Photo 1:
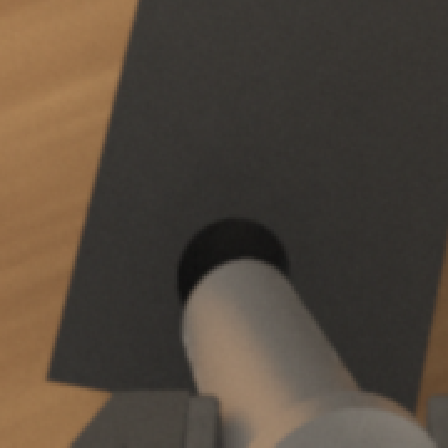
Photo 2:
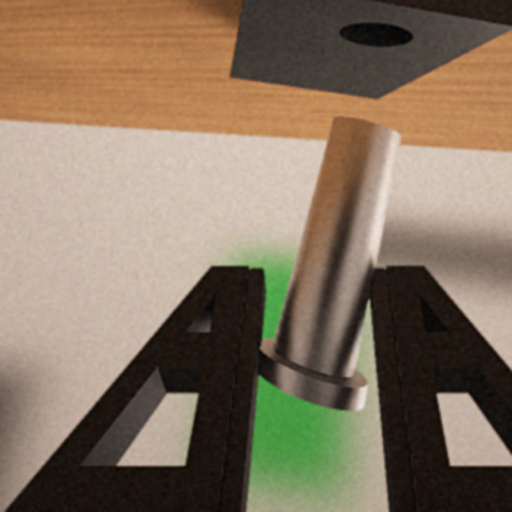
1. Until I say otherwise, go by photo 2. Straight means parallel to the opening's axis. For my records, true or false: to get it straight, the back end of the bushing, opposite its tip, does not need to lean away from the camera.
False
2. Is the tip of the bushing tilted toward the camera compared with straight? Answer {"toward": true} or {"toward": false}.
{"toward": false}
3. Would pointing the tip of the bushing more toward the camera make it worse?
No
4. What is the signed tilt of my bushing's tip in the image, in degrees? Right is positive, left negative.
10°
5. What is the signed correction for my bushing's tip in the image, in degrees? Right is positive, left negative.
-10°
